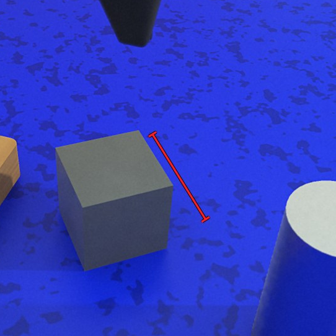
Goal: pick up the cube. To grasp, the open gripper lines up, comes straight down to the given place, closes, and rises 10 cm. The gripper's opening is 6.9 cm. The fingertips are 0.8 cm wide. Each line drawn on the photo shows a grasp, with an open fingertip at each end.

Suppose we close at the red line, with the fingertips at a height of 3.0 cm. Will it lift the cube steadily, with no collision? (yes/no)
no
